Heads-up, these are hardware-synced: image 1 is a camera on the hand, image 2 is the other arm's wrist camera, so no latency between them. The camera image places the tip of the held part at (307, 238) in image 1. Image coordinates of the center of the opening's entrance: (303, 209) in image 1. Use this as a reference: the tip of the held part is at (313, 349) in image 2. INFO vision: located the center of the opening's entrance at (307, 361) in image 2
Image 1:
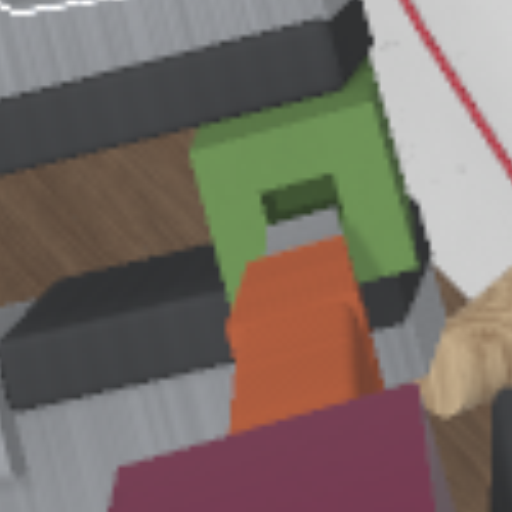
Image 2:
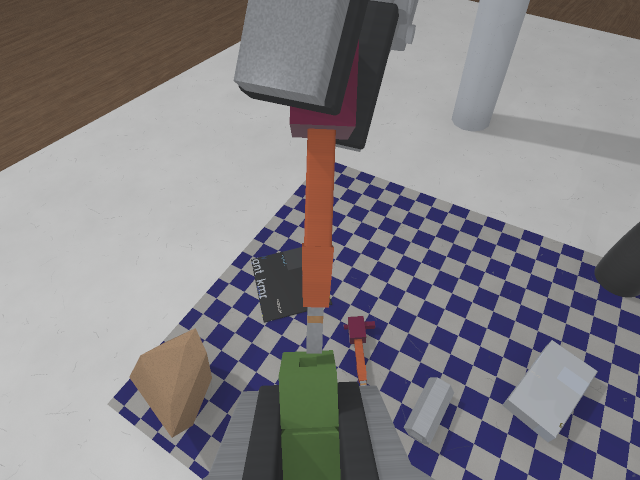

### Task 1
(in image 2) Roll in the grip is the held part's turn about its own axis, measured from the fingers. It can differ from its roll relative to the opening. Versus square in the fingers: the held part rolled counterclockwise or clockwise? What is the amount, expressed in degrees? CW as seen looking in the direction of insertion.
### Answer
16° counterclockwise

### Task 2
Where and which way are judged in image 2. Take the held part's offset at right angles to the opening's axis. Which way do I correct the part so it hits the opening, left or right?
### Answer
left

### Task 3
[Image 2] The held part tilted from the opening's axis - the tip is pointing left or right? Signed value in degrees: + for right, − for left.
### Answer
-4

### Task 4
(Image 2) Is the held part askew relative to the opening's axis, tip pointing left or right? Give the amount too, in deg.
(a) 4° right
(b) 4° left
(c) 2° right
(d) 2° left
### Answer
b
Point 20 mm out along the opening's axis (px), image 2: (304, 267)
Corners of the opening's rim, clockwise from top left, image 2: (299, 357), (316, 357), (316, 366), (298, 367)
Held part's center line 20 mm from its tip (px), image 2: (317, 255)
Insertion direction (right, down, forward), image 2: [0.04, 1.00, 0.08]
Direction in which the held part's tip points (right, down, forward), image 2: [-0.03, 1.00, 0.08]
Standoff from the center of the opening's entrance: 3 mm
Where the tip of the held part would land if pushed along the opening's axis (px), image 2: (314, 361)
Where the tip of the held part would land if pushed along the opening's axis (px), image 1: (308, 229)
